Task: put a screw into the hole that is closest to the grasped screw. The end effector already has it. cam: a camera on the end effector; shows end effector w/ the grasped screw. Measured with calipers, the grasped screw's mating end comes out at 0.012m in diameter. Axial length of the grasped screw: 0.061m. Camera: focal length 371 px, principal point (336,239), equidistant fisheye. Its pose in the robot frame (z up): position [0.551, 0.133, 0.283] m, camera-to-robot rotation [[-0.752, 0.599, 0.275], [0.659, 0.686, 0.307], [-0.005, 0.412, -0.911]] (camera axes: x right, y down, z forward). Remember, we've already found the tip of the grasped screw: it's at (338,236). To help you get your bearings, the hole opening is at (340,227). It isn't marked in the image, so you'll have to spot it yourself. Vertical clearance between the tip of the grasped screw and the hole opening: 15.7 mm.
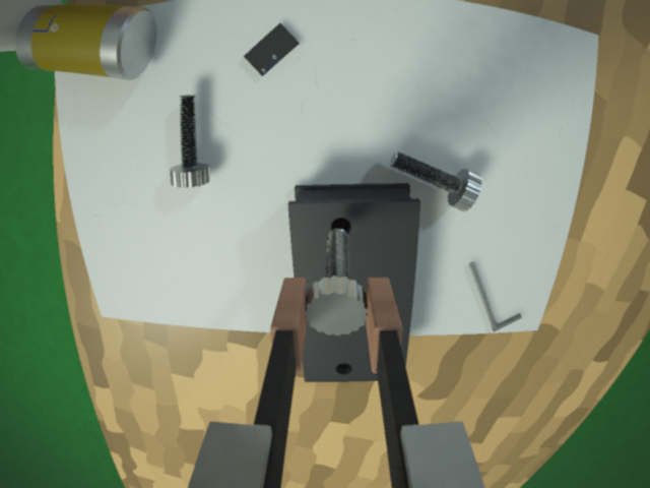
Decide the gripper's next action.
Tilt the screw's tail end 11° nearer to the camera, pivoting on its tip. Shift the screw 1.7 mm to the right. Then guide it straight in.
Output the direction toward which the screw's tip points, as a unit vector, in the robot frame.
[-0.14, -0.14, -0.98]
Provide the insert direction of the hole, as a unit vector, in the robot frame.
[0.00, 0.00, -1.00]
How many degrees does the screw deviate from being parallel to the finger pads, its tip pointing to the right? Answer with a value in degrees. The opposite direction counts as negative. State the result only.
1
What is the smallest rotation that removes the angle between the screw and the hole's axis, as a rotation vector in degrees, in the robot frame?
[8, -8, 0]
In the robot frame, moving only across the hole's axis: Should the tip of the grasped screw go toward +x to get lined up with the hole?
No
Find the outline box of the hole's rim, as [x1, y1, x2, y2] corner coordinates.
[330, 217, 351, 236]
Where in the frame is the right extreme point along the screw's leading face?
(348,236)
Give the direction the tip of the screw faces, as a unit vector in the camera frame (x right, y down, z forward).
[0.02, -0.59, 0.81]
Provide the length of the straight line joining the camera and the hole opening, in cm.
22.8 cm
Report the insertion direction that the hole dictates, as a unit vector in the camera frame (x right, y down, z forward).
[0.00, -0.41, 0.91]
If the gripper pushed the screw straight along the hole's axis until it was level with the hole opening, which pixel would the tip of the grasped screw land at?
(338,226)
